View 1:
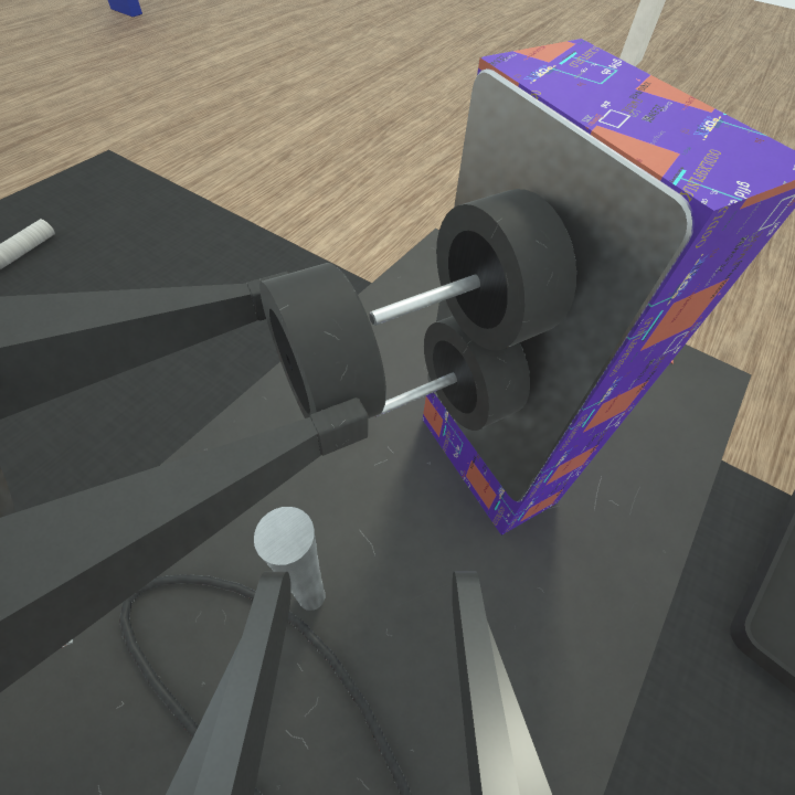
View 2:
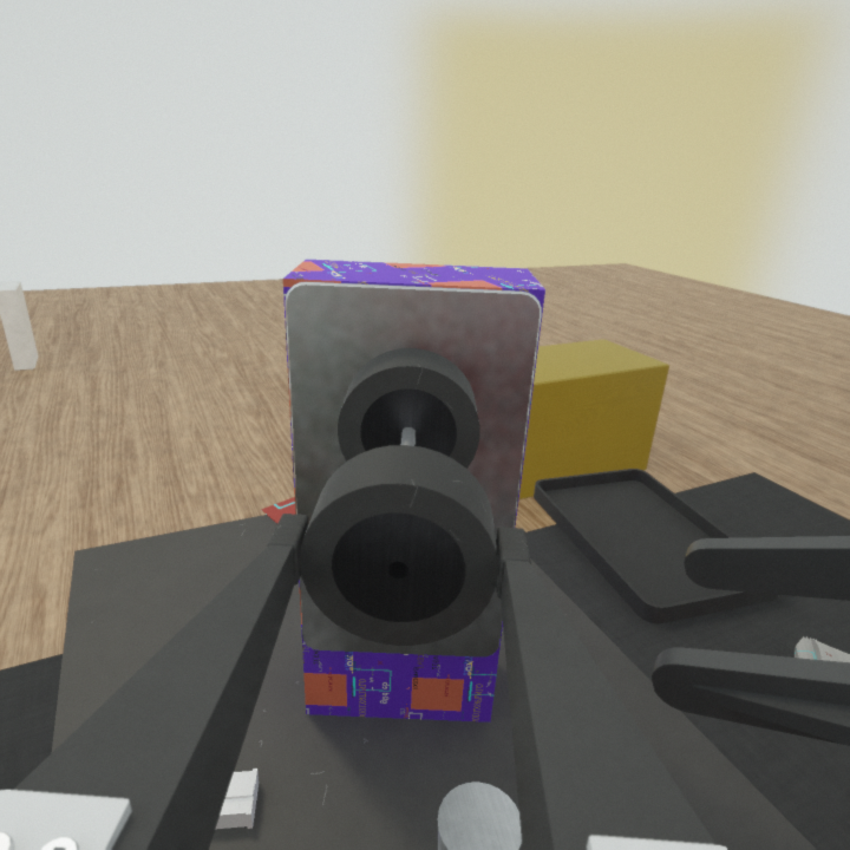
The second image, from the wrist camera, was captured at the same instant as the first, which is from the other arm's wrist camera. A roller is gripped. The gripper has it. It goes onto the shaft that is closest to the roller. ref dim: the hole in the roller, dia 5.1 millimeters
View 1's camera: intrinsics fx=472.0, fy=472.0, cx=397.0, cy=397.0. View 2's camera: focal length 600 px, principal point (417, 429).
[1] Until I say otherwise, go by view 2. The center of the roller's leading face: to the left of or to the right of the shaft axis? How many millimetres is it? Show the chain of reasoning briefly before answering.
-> Leading end at (404, 523), shaft at (404, 491)
Gap along the axis ≈ 6.7 mm
Pushed straight on, it lands at (405, 509)
Its miss has a component of 2.2 px to the right
Scale that way ≈ 3.53 px/mm
Offset = 2.2 / 3.53 = 0.6 mm
=> right, 0.6 mm
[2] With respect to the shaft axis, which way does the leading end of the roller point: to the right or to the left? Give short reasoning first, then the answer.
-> Leading end at (404, 523)
20 mm back along its center line: (398, 568)
If it were straight, that would be at (401, 568)
The difference has a component of 2.9 px to the left
At about 4.08 px/mm, that's 2.9 / 4.08 = 0.7 mm
Its back end leans asin(0.7 / 20) = 2° that way, so its leading end points to the right
=> right
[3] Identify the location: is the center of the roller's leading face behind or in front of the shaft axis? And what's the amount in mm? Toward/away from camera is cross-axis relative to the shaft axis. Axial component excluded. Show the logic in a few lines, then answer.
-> View 2: leading end at (404, 523), shaft at (404, 491)
View 1: leading end at (353, 340), shaft at (371, 319)
Let g be the gap along the axis, d the offset away from view 2's camera, and s the offset to the right in view 2
s ≈ 0.6 mm
In view 2 it looks 8.5 mm out along the axis: 0.51 g + 0.86 d = 8.5
In view 1 it looks 7.7 mm out along the axis: 0.95 g + 0.25 d - 0.2 s = 7.7
Solving: g = 6.7 mm, d = 5.9 mm
=> behind, 5.9 mm
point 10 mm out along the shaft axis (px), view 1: (341, 329)
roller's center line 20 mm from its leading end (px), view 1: (291, 361)
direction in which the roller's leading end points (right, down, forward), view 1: [0.89, -0.35, 0.29]
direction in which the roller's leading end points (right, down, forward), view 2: [0.05, -0.41, 0.91]
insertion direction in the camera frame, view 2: [0.02, -0.42, 0.91]
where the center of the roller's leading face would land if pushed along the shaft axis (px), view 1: (372, 333)
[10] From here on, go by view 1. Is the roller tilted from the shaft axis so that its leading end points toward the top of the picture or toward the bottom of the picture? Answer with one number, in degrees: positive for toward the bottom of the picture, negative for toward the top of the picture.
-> 2
